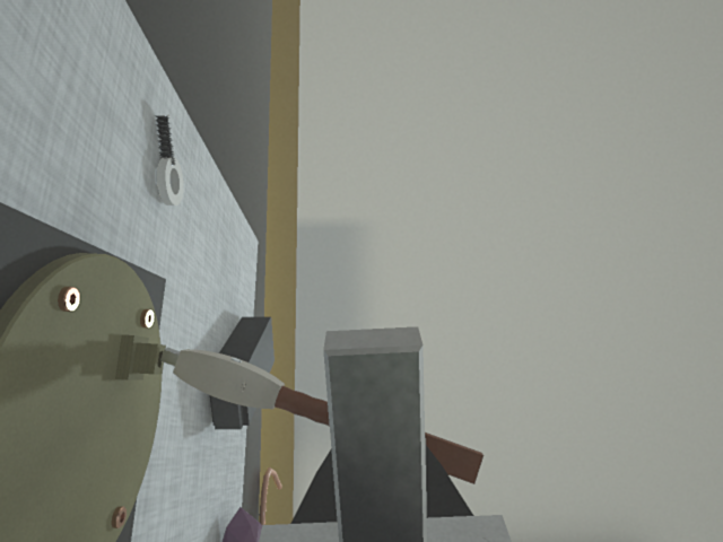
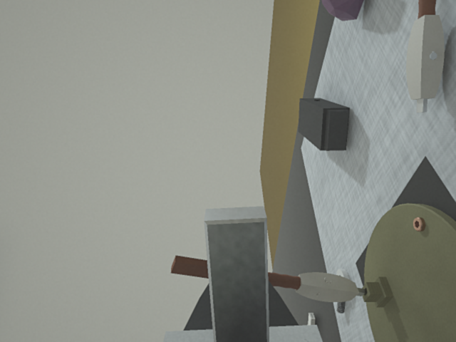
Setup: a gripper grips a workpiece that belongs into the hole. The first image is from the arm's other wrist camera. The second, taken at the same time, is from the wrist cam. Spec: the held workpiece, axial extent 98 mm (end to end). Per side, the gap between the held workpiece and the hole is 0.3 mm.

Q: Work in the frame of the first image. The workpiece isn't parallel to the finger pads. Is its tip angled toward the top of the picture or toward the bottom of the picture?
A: Up

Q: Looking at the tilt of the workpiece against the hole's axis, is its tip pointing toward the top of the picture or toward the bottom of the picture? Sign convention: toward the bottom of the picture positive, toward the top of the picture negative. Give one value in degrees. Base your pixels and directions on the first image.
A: -16

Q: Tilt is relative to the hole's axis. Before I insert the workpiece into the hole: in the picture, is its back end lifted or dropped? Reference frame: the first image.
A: Dropped

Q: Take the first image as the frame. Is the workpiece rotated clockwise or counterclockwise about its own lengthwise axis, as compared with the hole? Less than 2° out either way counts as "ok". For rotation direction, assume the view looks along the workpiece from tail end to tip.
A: Counterclockwise

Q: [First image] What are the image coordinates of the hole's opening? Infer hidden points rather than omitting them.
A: (160, 359)

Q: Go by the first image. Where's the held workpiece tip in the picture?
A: (163, 354)

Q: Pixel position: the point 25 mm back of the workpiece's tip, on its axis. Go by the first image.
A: (241, 382)

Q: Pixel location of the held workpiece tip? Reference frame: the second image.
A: (362, 292)

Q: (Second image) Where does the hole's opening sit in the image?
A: (365, 292)

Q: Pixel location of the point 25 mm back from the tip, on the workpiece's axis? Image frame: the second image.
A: (319, 286)

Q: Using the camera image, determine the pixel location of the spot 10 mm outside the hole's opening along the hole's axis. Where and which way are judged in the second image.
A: (345, 292)

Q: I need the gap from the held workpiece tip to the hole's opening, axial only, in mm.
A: 0.8

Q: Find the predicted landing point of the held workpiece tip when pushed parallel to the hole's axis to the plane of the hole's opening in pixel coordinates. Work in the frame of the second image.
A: (364, 292)

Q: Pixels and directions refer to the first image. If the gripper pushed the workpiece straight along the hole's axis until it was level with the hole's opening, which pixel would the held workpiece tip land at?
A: (161, 354)

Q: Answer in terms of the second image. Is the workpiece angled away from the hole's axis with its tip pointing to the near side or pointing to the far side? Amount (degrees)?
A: 14° to the far side

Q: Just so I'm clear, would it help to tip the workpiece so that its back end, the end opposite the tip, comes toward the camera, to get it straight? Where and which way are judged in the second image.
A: No
